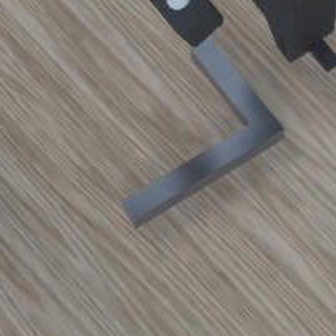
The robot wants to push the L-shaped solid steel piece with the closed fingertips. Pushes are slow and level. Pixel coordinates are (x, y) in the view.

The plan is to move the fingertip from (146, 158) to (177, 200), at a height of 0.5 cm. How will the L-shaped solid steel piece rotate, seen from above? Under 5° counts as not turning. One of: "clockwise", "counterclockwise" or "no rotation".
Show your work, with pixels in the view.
In the view, it goes mostly down.
The center of mass is at (213, 136).
The push's line passes left of the center of mass.
Pushing down, left of the center of mass, turns it counterclockwise.
Answer: counterclockwise
